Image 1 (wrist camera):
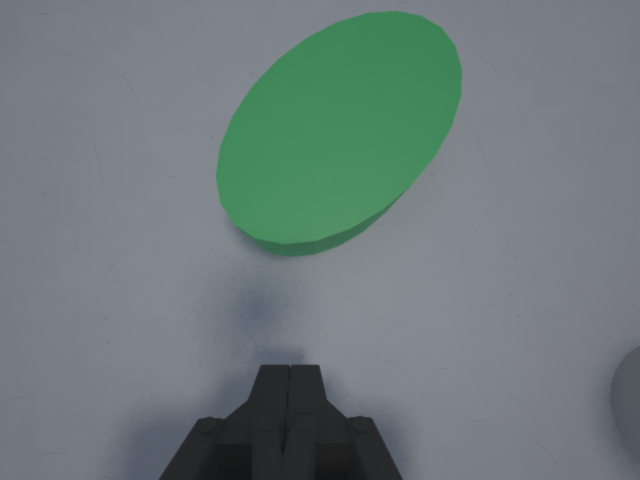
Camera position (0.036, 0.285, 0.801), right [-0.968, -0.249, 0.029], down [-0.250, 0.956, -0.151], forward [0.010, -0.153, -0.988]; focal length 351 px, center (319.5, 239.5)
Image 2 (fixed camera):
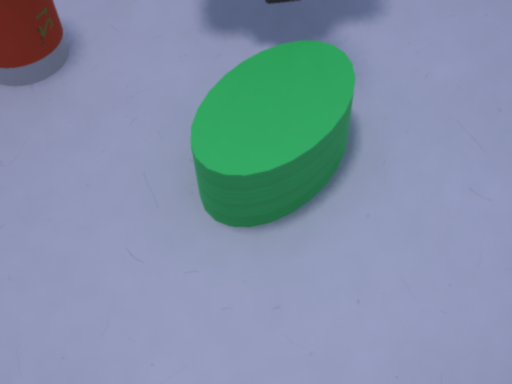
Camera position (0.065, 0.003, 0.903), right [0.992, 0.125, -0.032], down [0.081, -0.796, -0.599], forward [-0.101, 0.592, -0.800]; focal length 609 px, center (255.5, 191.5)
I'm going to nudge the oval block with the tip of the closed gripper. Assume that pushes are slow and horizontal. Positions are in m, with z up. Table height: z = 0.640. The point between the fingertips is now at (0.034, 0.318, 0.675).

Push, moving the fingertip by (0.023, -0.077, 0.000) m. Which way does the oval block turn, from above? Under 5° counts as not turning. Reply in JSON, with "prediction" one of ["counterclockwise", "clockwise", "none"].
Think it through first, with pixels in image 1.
The push goes from (290, 387) to (285, 163).
In image 1, it goes mostly up.
The center of mass is at (338, 145). Projected to the push's height, it's at (341, 131).
The push's line passes left of the center of mass.
Pushing up, left of the center of mass, turns it clockwise.
Answer: {"prediction": "clockwise"}

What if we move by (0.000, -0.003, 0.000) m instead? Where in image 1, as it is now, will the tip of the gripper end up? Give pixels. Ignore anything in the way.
(292, 378)

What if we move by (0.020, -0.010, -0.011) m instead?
(247, 339)
